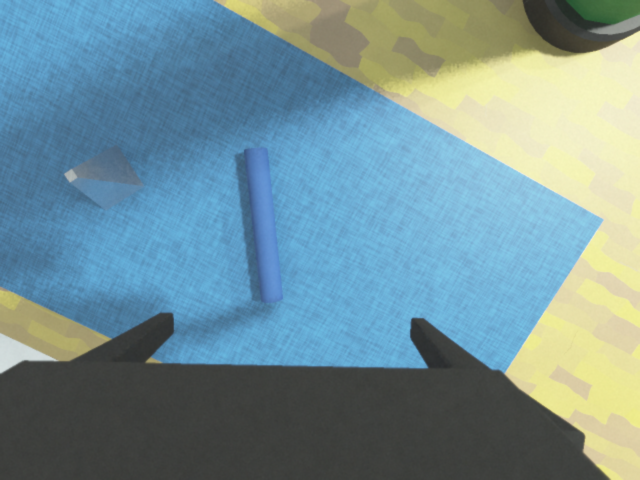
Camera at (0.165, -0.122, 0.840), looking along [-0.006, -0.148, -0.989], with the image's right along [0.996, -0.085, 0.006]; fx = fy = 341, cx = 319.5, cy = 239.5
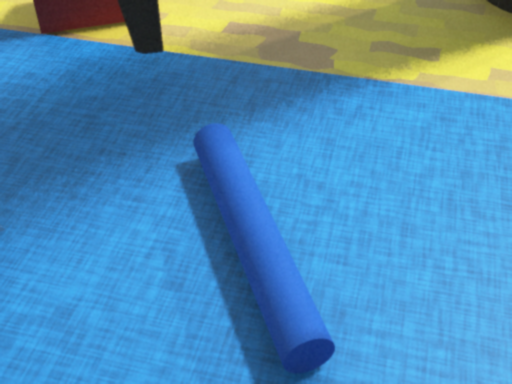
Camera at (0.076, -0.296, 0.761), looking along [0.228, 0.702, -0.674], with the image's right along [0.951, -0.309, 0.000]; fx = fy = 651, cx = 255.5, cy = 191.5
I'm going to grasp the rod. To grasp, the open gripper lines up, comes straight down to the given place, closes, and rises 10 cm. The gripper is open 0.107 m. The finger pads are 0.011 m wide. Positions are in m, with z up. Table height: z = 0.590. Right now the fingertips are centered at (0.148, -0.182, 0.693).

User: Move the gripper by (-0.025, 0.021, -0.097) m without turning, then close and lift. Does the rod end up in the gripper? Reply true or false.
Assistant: true

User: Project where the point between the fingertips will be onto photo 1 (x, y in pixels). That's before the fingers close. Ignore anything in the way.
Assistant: (265, 248)

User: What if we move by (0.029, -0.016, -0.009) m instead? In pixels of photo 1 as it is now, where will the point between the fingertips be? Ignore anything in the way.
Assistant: (356, 343)

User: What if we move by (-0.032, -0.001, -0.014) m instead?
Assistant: (229, 321)

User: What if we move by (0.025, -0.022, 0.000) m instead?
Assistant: (350, 365)

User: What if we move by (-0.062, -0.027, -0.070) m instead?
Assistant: (212, 329)
